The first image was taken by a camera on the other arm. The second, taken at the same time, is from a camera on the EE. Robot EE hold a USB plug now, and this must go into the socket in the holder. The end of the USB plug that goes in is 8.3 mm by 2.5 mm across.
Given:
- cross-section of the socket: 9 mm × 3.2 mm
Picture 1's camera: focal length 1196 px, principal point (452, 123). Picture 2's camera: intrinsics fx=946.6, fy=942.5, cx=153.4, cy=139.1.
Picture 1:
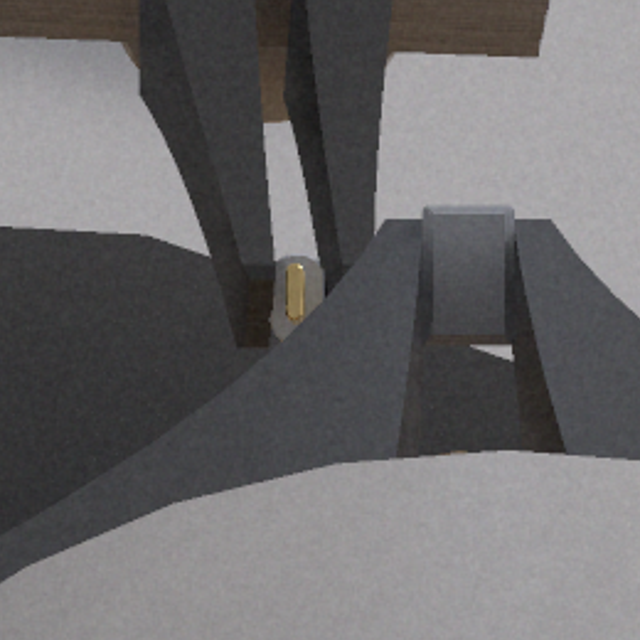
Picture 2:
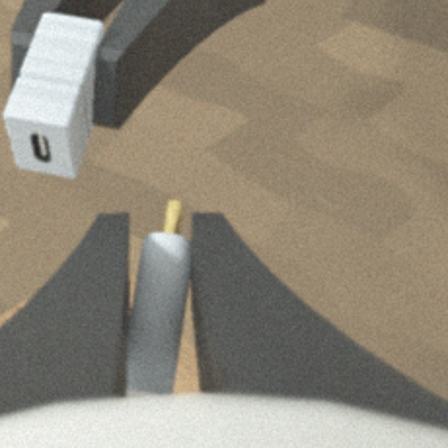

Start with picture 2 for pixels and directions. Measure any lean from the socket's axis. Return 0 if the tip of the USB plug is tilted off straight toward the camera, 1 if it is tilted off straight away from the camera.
0
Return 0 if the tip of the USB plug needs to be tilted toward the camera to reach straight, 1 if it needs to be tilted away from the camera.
1
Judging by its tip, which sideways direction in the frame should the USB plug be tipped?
Right
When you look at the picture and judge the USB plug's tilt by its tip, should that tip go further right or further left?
The tip should go further right.
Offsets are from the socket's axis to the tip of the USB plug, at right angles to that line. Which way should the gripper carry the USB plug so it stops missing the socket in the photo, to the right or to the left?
It should carry it to the left.
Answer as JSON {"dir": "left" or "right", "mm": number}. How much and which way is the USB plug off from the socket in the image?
{"dir": "right", "mm": 24.6}
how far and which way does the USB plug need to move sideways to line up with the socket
24.6 mm left
